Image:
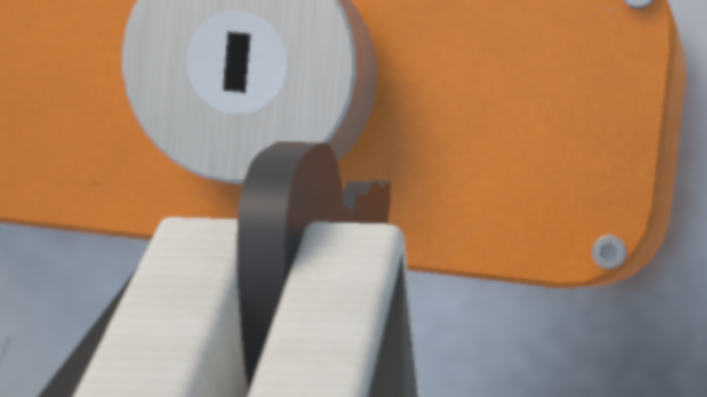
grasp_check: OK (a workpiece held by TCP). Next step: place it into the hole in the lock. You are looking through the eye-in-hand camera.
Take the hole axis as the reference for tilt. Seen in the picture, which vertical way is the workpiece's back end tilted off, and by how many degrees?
Down, 12°

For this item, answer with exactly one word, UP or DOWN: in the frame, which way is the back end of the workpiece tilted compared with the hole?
DOWN

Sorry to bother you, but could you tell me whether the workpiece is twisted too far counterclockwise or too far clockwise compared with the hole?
Counterclockwise

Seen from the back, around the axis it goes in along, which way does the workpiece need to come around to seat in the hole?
Clockwise

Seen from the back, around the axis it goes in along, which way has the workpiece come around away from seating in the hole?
Counterclockwise

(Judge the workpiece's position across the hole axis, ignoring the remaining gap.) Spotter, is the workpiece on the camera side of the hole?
Yes

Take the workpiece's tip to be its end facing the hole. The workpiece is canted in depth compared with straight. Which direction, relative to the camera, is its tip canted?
Away from the camera

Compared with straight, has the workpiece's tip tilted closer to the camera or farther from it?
Farther from the camera.

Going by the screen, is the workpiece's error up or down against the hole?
The error is down on the screen.
